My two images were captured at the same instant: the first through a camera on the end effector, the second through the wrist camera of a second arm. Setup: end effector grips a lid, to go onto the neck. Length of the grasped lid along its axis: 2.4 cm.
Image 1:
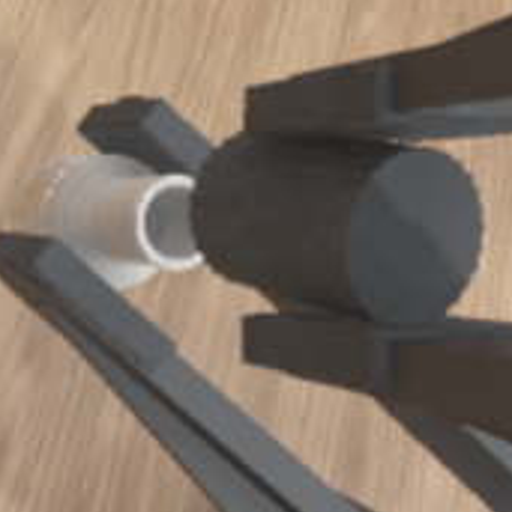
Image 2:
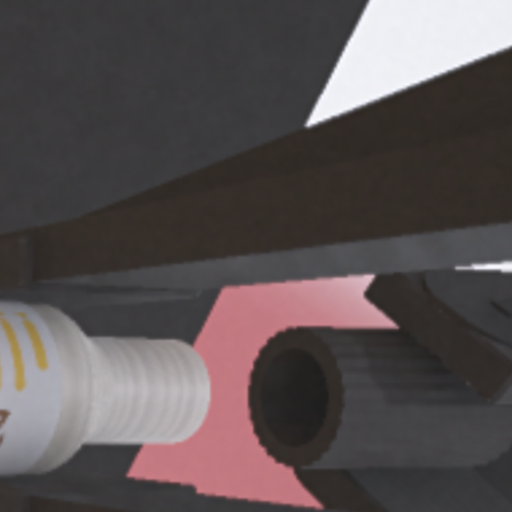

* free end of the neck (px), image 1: (178, 222)
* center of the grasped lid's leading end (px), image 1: (253, 206)
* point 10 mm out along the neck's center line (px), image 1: (217, 222)
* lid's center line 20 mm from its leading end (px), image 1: (383, 232)
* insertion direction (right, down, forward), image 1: [-0.34, -0.01, 0.94]
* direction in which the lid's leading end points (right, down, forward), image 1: [-0.46, -0.14, 0.88]
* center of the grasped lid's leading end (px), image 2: (293, 397)
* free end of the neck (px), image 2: (172, 391)
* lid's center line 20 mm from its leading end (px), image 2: (436, 397)
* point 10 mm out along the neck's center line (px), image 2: (239, 392)
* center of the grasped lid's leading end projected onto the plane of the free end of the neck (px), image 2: (156, 394)
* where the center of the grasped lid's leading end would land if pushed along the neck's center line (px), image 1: (166, 207)
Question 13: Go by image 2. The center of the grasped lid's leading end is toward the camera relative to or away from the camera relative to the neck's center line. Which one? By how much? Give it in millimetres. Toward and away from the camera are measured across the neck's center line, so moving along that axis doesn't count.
away, 2.4 mm
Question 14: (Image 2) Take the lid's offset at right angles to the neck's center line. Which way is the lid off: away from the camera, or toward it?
away
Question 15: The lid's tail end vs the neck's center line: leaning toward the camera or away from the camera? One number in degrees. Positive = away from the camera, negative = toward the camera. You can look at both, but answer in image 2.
-11
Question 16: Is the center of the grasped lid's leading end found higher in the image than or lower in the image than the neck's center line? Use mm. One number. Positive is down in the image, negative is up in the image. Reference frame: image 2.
0.4
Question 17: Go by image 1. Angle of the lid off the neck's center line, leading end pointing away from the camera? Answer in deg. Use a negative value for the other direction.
-8
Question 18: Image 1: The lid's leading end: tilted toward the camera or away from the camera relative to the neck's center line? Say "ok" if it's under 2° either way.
toward
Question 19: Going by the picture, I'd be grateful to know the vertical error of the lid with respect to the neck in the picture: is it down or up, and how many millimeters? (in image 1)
Up, 1.8 mm
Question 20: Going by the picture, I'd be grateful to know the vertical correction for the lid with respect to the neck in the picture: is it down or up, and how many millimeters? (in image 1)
Down, 1.8 mm
